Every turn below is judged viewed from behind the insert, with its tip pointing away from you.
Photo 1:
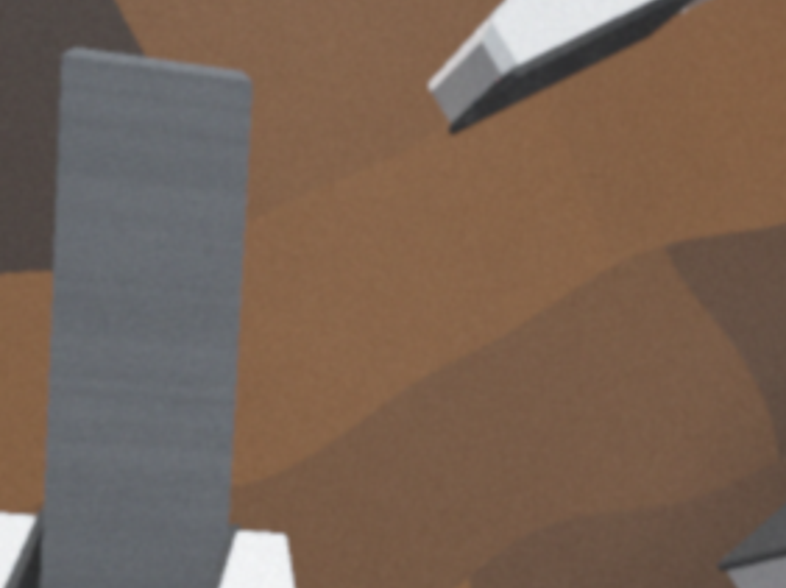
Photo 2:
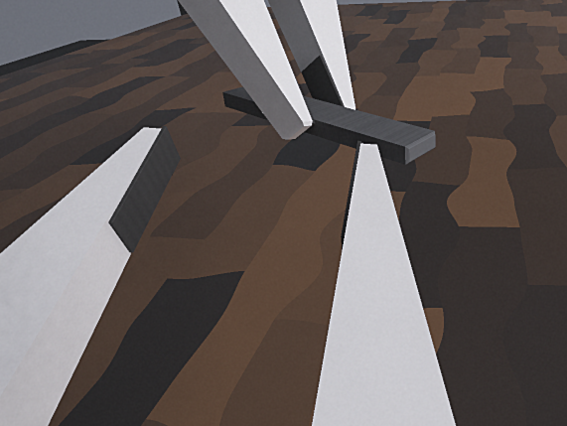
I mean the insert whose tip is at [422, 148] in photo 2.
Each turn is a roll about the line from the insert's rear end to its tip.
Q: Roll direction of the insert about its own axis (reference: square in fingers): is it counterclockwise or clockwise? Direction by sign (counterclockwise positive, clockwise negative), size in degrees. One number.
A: -13
